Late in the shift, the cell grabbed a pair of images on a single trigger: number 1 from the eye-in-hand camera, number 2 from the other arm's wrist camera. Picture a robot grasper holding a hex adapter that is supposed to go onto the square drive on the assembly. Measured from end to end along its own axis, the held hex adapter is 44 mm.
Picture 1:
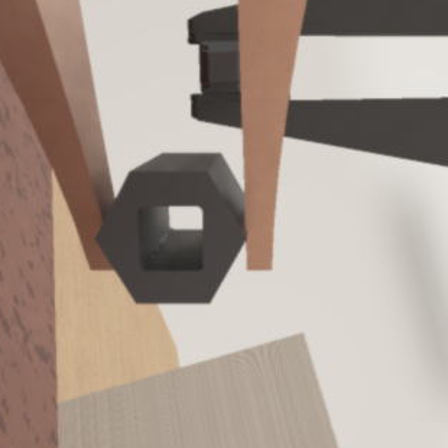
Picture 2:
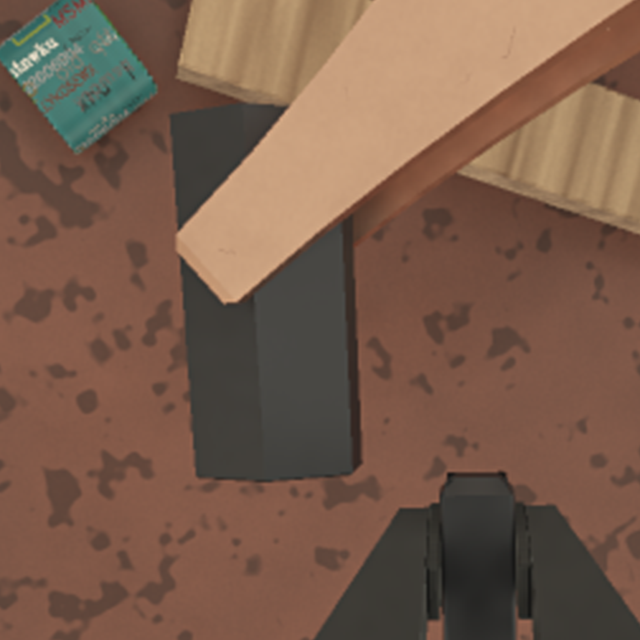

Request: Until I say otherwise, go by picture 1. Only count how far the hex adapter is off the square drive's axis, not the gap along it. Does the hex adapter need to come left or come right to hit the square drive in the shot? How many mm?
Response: Right, 6.5 mm
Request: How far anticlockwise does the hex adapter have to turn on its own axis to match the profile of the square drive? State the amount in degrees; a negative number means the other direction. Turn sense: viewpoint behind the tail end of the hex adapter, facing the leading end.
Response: 1
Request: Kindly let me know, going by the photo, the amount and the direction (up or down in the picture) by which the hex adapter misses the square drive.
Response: Down, 26.3 mm
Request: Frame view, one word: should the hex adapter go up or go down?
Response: up
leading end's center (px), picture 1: (193,204)
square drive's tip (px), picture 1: (222,66)
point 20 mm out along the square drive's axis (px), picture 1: (217,63)
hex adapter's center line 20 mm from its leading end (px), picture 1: (184,217)
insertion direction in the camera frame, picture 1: [0.00, -0.33, 0.95]
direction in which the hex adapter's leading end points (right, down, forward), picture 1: [0.00, -0.33, 0.95]
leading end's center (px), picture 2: (282,471)
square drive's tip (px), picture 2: (476,474)
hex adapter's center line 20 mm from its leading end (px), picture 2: (273,319)
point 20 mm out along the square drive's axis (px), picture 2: (473,315)
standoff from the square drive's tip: 0.1 mm
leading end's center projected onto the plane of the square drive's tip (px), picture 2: (282,472)
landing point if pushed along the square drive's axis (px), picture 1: (193,204)
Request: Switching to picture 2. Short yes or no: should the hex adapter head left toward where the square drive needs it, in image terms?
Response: No
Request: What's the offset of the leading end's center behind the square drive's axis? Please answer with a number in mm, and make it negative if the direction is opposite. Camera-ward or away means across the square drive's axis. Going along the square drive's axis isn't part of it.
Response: 9.1
